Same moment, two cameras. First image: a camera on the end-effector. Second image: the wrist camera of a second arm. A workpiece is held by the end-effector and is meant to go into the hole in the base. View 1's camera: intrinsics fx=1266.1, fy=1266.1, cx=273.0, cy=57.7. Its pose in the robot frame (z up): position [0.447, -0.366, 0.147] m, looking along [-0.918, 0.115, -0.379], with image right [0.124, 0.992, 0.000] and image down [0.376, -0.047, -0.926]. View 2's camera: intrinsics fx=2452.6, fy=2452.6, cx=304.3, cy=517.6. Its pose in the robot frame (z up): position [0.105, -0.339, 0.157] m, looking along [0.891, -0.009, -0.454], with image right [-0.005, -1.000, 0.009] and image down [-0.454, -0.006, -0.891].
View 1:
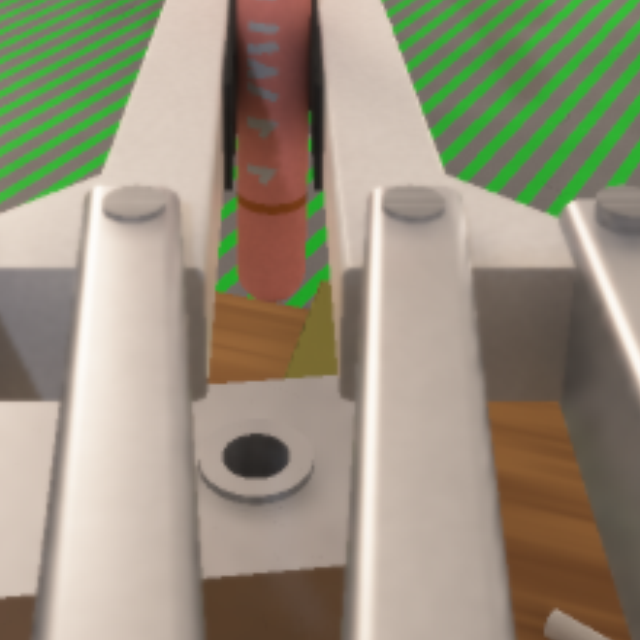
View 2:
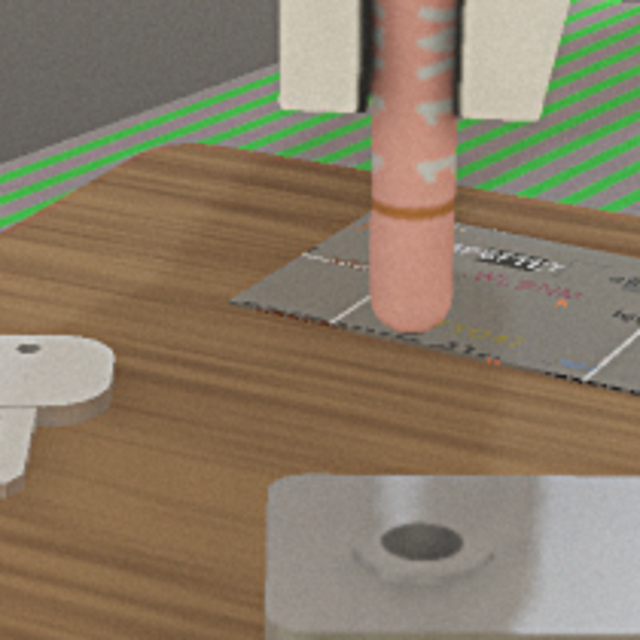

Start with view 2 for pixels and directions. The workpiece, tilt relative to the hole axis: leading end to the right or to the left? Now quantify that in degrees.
Right, 1 degree

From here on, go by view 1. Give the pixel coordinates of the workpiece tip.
(270, 296)

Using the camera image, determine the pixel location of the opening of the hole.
(256, 455)

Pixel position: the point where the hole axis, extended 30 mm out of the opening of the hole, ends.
(254, 241)

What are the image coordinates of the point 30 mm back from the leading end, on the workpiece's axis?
(273, 53)

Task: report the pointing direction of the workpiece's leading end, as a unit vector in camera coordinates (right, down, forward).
[-0.01, 0.93, 0.37]

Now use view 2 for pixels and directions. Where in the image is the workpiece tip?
(410, 331)

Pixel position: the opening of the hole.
(421, 541)

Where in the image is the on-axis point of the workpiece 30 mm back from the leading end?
(416, 25)

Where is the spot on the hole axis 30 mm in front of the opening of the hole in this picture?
(431, 261)

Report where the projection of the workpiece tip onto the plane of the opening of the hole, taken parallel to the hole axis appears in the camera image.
(403, 540)

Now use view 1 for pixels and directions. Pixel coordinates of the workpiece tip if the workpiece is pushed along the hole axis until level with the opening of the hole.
(270, 455)
